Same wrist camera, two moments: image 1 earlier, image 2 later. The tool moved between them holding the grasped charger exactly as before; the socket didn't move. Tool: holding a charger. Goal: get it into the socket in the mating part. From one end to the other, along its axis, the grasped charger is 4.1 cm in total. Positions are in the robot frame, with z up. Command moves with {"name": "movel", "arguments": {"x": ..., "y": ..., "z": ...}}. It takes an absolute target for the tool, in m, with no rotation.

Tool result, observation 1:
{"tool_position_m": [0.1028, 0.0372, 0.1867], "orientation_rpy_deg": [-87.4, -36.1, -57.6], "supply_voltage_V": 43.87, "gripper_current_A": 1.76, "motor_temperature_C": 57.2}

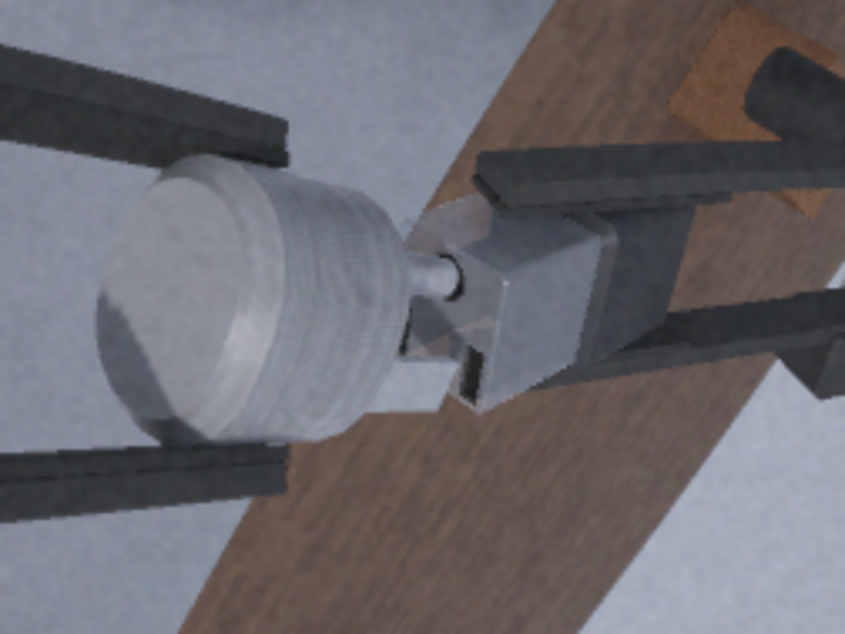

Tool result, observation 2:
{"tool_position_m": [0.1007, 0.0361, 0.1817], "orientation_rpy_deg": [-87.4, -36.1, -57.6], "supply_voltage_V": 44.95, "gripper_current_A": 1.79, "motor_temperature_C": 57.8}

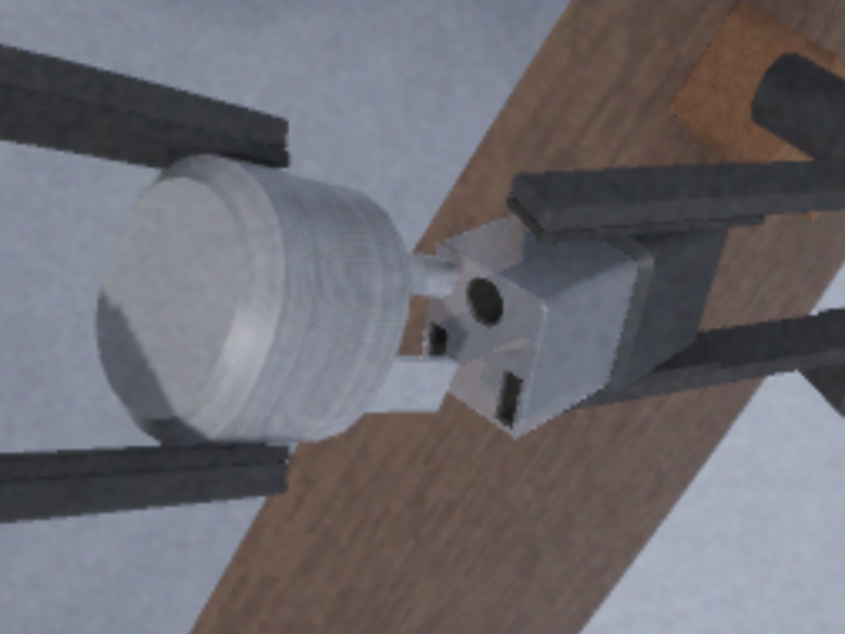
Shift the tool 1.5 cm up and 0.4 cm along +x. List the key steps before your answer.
Now at [0.1007, 0.0361, 0.1817]
Move by [0.0040, 0.0000, 0.0150]
x: 0.1007 + 0.0040 = 0.1047
y: 0.0361 + 0.0000 = 0.0361
z: 0.1817 + 0.0150 = 0.1967
Answer: {"name": "movel", "arguments": {"x": 0.1047, "y": 0.0361, "z": 0.1967}}

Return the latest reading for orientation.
[-87.4, -36.1, -57.6]

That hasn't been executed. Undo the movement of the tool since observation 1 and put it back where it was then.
{"name": "movel", "arguments": {"x": 0.1028, "y": 0.0372, "z": 0.1867}}
